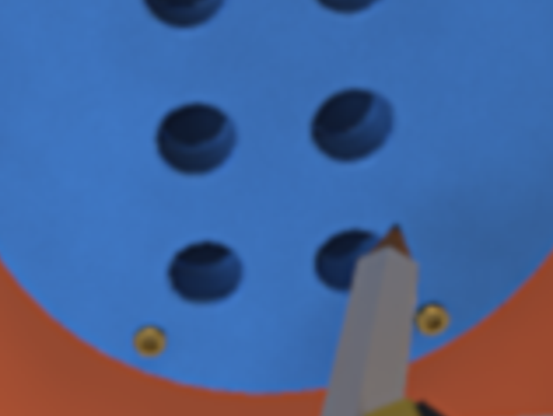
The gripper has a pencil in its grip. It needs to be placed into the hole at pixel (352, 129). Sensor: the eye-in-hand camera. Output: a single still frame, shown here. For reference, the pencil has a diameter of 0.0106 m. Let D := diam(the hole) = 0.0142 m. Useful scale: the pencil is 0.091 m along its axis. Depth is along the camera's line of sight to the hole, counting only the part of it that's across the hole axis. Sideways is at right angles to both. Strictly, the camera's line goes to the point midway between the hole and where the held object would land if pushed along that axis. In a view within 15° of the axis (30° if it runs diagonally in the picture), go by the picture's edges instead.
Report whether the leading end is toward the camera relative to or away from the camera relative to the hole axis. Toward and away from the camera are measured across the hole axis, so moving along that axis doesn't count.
away
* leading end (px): (396, 225)
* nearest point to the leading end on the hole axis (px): (362, 147)
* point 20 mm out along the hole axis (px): (378, 176)
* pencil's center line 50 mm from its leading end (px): (366, 396)
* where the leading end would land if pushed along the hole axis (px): (386, 205)
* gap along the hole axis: 8.0 mm
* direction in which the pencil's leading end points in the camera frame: [0.31, -0.41, 0.86]
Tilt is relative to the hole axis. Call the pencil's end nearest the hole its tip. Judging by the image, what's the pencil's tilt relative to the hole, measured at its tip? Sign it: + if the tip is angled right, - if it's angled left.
16°
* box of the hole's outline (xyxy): [312, 91, 393, 166]
